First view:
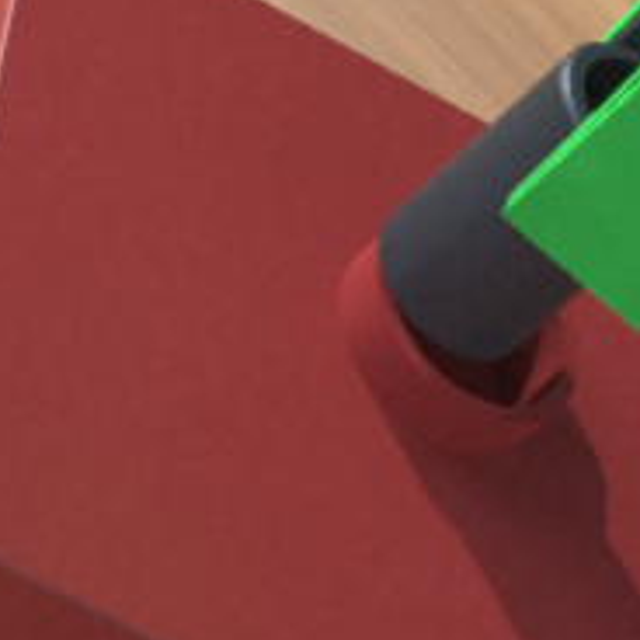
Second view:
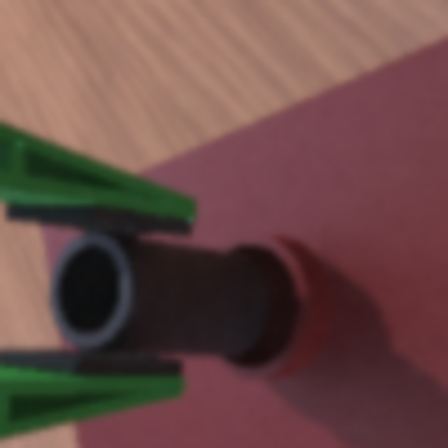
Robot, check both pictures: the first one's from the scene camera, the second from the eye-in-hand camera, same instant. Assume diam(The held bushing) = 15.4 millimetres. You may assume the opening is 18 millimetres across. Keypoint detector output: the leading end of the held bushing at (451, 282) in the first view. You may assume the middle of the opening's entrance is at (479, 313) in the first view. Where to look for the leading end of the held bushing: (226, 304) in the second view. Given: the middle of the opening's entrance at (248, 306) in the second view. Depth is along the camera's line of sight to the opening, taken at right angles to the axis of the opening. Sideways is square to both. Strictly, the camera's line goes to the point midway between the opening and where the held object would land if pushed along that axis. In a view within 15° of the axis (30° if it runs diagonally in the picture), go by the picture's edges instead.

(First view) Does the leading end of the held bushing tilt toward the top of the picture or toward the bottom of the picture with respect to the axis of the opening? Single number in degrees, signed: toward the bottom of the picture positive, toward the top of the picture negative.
1
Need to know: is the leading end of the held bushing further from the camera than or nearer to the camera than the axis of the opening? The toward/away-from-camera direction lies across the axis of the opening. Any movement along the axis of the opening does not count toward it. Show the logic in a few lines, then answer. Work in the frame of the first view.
The first view: leading end at (451, 282), opening at (479, 313)
The second view: leading end at (226, 304), opening at (248, 306)
Let g be the gap along the axis, d the offset away from the first view's camera, and s the offset downward in the first view
s ≈ -3.5 mm
In the first view it looks -0.1 mm out along the axis: 0.75 g + 0.66 d = -0.1
In the second view it looks -0.1 mm across the axis (down is positive): -0.96 d + 0.28 s = -0.1
Solving: g = 0.7 mm, d = -0.9 mm
Answer: Nearer
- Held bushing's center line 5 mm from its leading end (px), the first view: (486, 251)
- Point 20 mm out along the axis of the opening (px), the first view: (618, 196)
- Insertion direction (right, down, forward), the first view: [-0.48, 0.57, 0.67]
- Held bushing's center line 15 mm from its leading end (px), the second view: (152, 296)
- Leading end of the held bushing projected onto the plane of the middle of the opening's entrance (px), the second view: (229, 305)
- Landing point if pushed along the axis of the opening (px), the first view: (447, 285)
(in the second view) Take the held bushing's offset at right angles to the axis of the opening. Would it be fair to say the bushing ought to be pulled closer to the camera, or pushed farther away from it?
pulled
